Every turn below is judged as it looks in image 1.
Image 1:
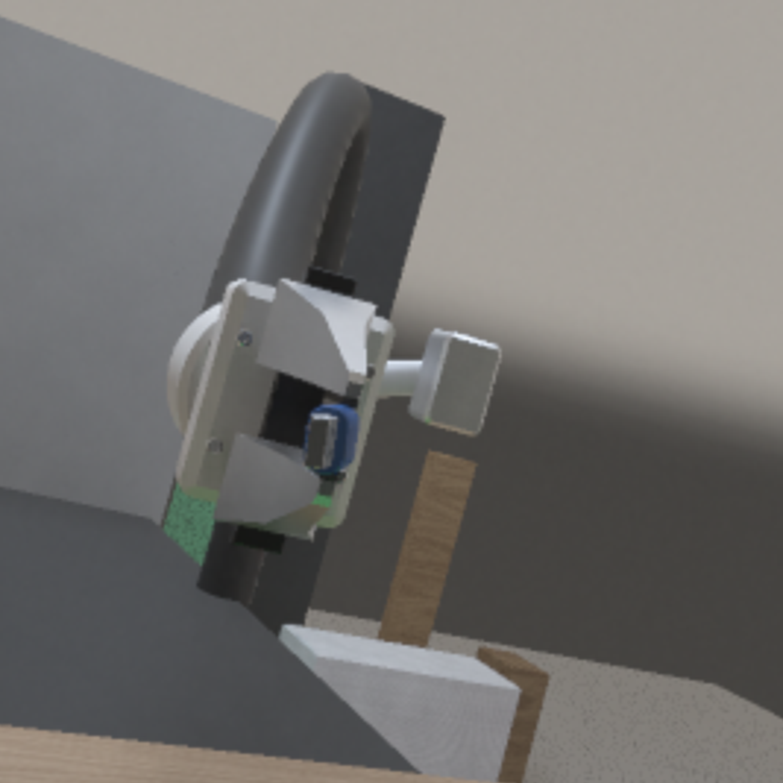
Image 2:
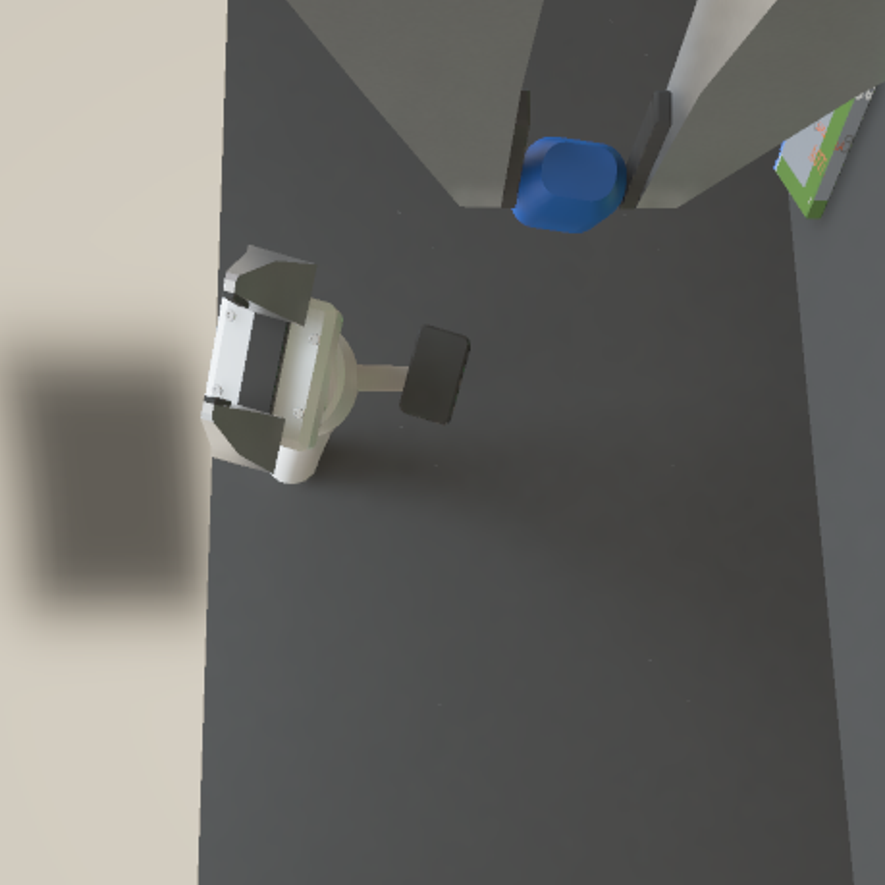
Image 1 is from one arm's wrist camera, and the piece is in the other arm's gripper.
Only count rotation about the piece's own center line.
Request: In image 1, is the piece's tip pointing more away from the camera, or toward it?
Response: toward
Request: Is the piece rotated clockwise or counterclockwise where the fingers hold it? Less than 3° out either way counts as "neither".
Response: counterclockwise
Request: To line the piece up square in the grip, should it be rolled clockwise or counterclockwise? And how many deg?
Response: clockwise, 7°
